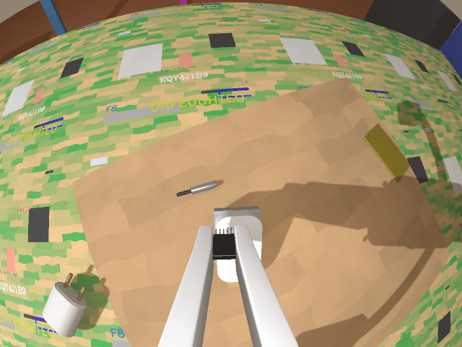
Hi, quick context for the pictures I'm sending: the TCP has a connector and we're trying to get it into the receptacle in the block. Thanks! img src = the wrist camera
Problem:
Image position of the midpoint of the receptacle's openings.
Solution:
(235, 227)
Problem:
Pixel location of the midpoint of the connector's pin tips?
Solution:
(223, 229)
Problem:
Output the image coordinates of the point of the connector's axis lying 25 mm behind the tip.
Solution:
(224, 254)
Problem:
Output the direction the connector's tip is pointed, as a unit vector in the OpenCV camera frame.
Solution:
[-0.04, -0.39, 0.92]
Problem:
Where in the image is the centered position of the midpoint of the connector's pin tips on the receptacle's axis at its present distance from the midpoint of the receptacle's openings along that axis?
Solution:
(236, 232)
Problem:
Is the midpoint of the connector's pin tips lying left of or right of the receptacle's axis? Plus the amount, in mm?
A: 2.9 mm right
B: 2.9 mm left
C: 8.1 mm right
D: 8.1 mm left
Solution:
D
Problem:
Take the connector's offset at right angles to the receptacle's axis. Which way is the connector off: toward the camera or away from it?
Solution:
Toward the camera, 4.5 mm.
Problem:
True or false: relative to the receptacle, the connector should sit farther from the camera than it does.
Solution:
True
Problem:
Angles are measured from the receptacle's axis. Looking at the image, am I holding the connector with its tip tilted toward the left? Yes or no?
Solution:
No
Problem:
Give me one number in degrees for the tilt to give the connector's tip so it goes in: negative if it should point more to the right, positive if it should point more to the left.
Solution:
+5°
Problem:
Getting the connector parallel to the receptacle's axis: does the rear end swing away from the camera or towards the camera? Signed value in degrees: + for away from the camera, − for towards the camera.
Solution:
-11
